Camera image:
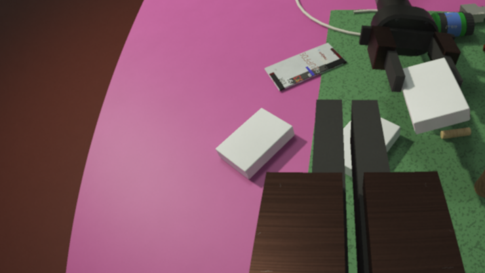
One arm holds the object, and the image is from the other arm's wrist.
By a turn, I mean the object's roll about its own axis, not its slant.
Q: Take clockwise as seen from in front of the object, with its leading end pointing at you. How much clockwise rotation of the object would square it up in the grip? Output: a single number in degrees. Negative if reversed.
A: 23

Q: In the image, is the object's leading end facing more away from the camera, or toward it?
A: Toward
